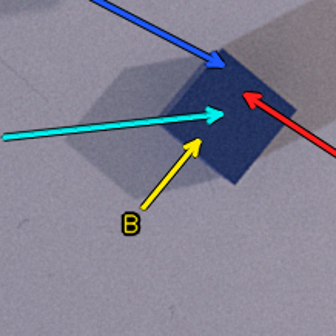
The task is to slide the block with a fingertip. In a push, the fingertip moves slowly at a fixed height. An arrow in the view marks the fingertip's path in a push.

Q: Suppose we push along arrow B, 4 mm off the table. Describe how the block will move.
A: It slides along with almost no turn.
